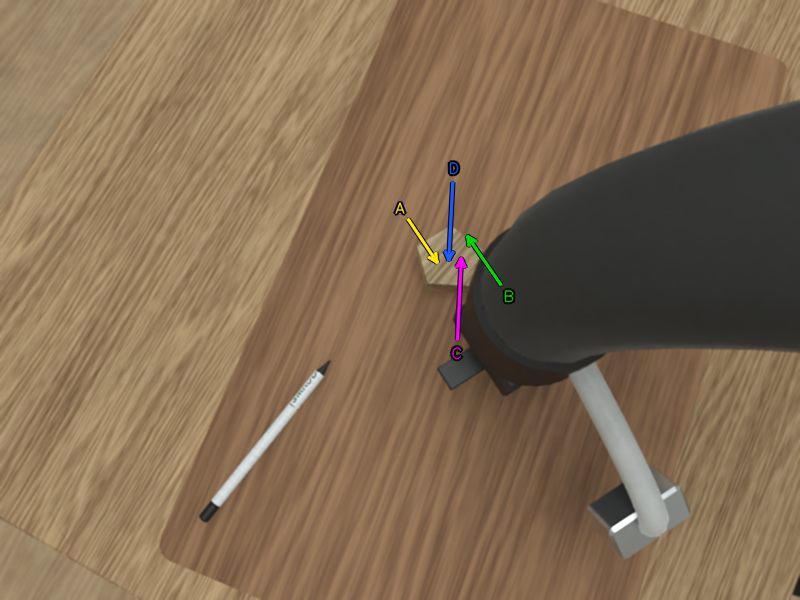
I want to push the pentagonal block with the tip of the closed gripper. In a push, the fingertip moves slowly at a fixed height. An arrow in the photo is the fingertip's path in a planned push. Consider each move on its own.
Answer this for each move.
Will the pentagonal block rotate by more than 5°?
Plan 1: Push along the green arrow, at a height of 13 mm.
Yes
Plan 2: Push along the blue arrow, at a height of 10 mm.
No
